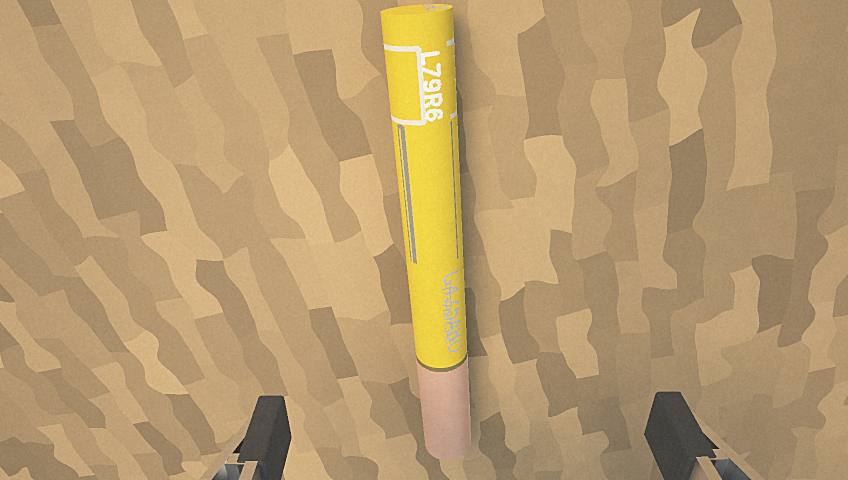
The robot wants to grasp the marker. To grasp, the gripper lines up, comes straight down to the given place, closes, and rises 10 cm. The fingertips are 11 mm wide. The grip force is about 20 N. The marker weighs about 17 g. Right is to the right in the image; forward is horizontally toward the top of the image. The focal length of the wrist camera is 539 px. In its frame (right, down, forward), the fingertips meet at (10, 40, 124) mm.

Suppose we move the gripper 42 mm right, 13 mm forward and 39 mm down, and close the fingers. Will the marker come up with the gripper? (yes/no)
no

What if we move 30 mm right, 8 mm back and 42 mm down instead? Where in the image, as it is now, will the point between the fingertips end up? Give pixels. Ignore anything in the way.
(556, 327)

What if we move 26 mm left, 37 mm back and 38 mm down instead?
(375, 404)
